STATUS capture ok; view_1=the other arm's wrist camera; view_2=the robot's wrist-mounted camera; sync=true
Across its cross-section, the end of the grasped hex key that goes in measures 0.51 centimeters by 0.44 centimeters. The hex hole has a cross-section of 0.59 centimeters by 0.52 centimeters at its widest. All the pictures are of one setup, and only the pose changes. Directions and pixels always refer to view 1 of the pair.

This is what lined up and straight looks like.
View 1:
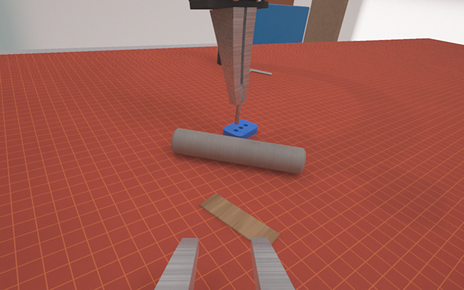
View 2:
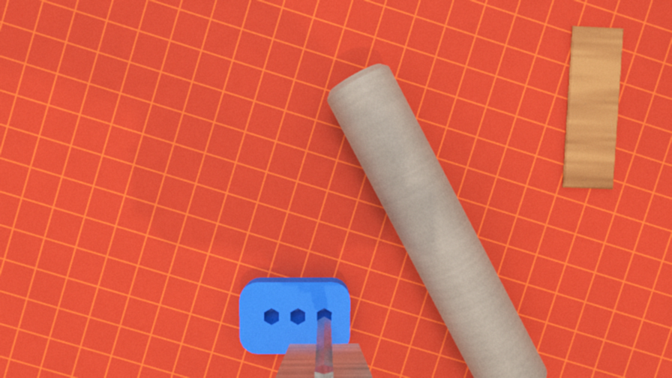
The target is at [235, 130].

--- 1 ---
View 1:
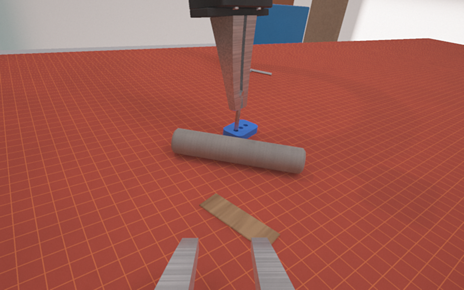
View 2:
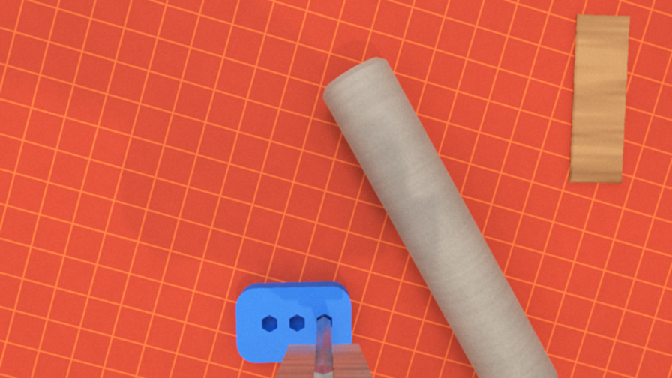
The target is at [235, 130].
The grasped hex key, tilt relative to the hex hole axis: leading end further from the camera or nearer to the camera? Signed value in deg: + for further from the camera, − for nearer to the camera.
0

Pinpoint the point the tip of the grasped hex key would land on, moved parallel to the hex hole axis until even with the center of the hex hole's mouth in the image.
[235, 130]

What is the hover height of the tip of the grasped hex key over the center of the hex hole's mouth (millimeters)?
1.5 mm

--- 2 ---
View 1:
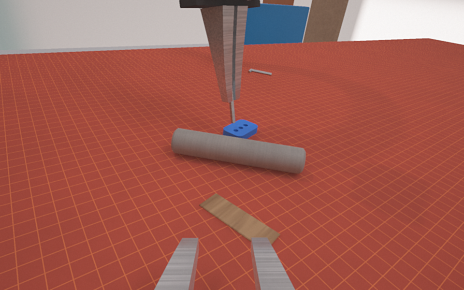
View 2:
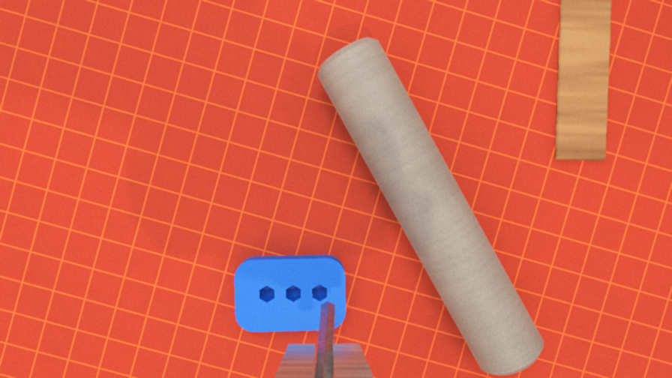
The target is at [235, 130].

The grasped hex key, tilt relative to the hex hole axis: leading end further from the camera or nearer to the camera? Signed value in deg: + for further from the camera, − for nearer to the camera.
-10

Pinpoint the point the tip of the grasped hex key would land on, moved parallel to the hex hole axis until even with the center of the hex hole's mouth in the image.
[232, 130]

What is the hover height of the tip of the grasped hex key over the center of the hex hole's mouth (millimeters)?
8.8 mm

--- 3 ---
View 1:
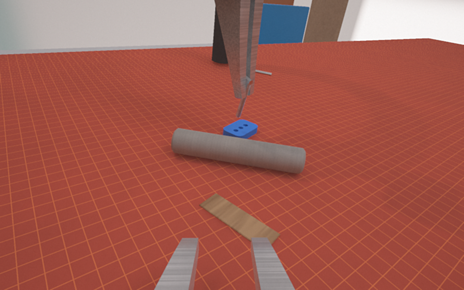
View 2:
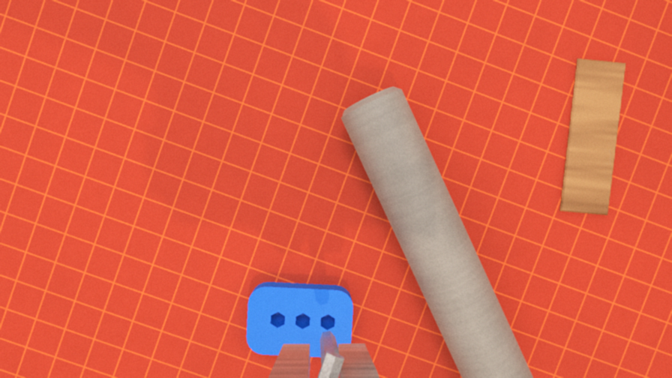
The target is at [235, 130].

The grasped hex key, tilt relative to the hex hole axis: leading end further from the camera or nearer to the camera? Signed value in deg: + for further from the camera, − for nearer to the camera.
7

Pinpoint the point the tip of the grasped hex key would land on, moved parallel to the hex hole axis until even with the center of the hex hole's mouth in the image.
[236, 130]

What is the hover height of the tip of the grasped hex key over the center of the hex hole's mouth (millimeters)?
16.4 mm
